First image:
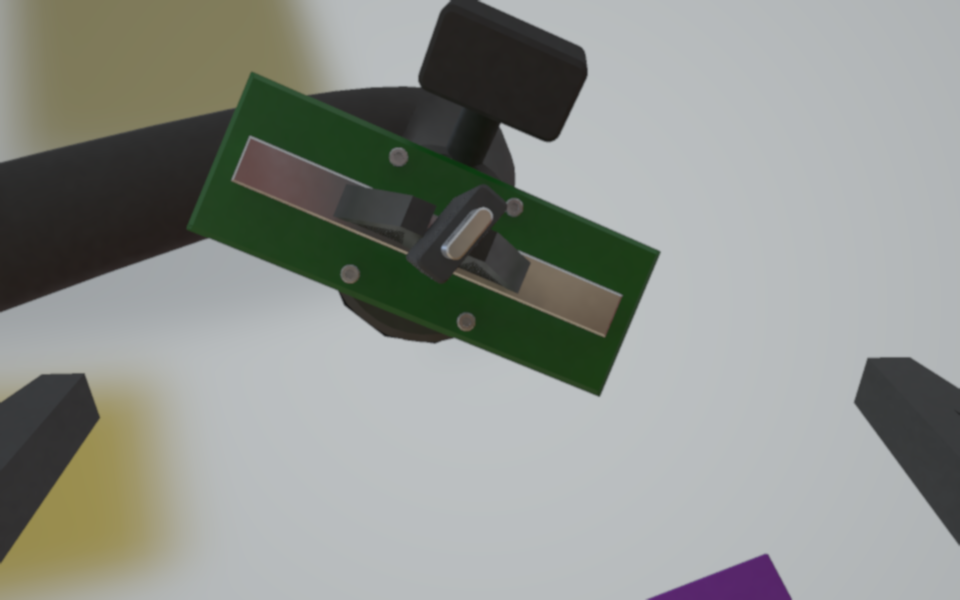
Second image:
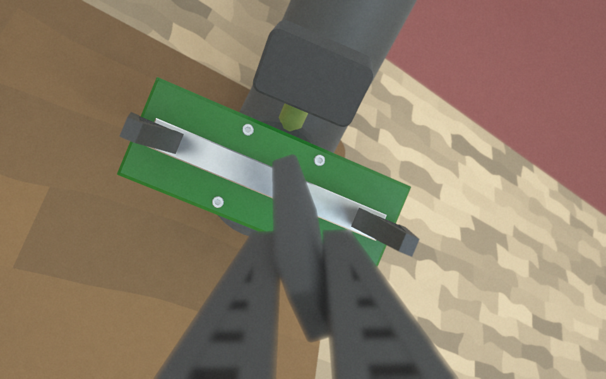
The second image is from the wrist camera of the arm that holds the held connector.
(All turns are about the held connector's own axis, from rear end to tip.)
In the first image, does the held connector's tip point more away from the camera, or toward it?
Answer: Toward
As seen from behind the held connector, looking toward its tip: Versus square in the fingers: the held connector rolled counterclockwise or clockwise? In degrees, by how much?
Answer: 18 degrees counterclockwise
